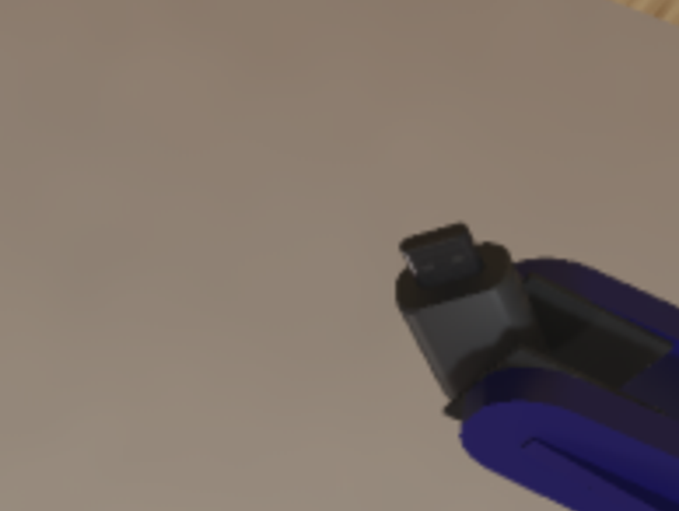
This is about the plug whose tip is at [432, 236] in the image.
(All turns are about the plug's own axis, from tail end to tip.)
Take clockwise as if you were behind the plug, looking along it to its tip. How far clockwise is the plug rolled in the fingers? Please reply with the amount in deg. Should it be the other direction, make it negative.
+15
